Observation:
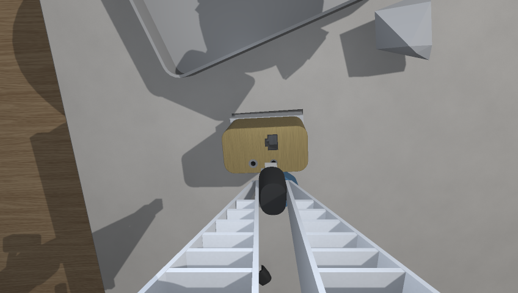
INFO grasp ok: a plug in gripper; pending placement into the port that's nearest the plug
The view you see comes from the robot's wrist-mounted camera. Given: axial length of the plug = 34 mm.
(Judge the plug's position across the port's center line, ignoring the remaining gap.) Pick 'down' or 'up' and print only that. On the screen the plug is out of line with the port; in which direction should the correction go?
down
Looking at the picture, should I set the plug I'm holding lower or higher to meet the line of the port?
lower
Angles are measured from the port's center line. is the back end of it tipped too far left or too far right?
right
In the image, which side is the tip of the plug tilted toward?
Left
